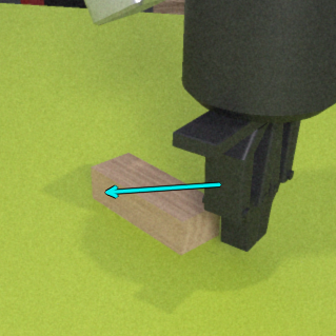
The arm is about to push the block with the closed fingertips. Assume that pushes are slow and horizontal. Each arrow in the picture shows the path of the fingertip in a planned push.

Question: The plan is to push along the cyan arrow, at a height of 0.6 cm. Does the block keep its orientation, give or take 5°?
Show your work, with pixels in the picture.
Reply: The push goes from [219, 184] to [107, 192].
In the picture, it goes mostly left.
The center of mass is at [153, 200]. Projected to the push's height, it's at [152, 204].
The push's line passes above the center of mass.
Pushing left, above the center of mass, turns it counterclockwise.
Answer: No
